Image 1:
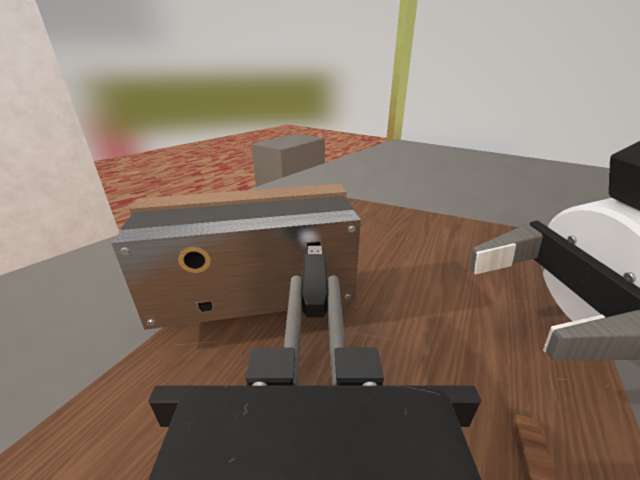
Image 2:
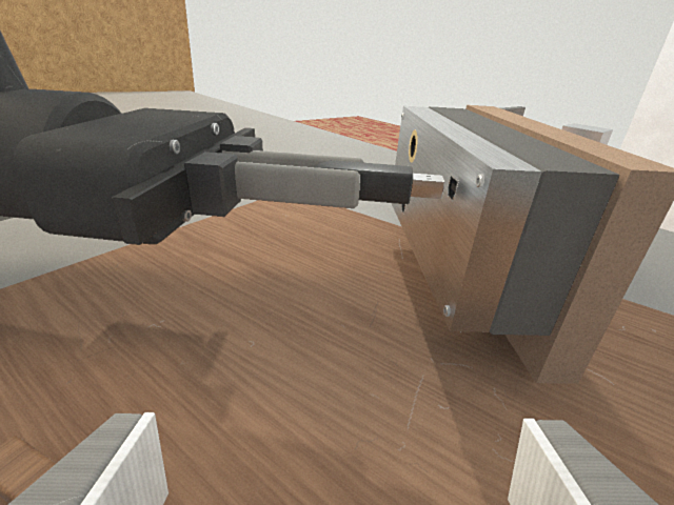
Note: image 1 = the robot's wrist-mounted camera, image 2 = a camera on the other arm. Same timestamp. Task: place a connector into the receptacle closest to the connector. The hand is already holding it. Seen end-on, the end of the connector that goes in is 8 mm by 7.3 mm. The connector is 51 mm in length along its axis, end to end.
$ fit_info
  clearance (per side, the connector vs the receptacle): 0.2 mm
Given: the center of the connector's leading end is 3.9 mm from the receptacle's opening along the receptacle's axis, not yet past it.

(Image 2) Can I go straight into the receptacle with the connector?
Not yet. Tilt the connector's back end 10.6 degrees toward the camera, pivoting on its tip. Then slide it straight in.
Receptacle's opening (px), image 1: (313, 247)
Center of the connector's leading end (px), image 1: (314, 251)
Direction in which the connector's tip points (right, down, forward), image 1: [0.00, -0.52, 0.86]
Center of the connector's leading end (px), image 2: (442, 187)
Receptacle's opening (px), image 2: (452, 188)
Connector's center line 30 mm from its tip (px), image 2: (365, 181)
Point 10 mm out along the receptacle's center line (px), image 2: (426, 186)
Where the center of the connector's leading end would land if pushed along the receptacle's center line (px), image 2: (452, 188)
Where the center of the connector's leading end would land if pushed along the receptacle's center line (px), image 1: (313, 247)

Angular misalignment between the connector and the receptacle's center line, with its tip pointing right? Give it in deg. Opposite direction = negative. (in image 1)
10.6

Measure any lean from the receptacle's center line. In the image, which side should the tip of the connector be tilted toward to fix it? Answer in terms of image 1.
Left
